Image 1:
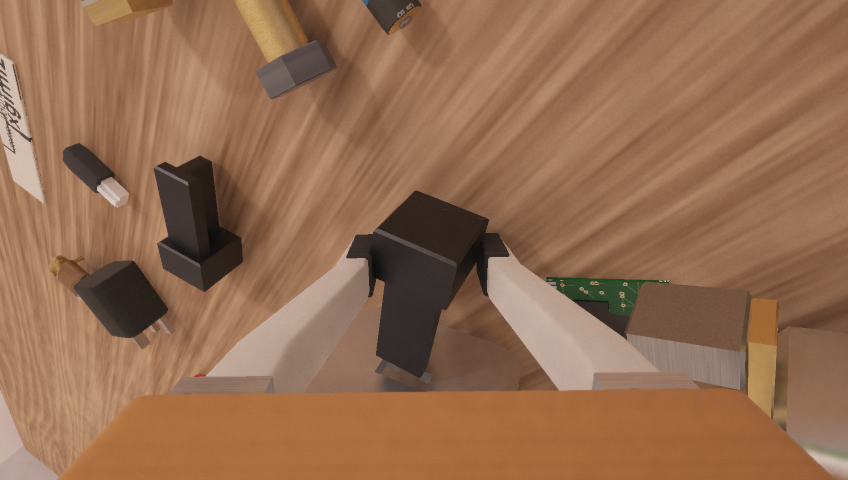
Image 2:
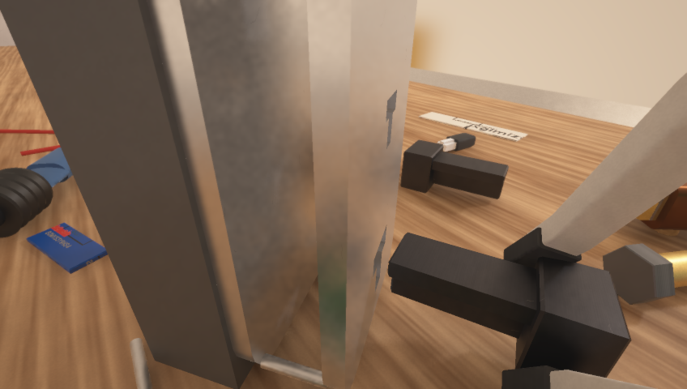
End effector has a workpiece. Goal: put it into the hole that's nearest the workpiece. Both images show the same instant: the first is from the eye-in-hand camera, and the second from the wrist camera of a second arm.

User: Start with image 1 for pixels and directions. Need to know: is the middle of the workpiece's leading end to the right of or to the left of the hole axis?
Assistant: Left
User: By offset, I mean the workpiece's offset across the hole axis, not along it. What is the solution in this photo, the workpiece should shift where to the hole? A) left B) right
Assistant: B
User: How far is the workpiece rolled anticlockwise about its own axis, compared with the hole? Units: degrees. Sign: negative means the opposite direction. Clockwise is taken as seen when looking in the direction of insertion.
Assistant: -1
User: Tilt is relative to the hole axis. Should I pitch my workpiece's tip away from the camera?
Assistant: No.
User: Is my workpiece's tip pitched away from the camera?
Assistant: Yes.
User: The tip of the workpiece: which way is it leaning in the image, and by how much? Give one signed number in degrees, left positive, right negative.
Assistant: 8°
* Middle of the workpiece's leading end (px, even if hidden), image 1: (409, 350)
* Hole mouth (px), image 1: (411, 361)
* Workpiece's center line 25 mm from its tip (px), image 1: (416, 313)
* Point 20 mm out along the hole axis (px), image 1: (410, 330)
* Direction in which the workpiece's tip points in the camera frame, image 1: [-0.14, 0.76, 0.63]
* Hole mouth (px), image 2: (379, 263)
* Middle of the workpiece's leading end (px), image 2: (394, 266)
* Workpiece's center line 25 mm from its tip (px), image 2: (456, 287)
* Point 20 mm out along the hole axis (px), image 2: (427, 274)
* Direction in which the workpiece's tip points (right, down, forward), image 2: [-0.89, -0.23, 0.39]
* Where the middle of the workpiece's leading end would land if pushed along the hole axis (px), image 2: (379, 263)
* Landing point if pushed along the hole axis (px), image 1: (409, 359)
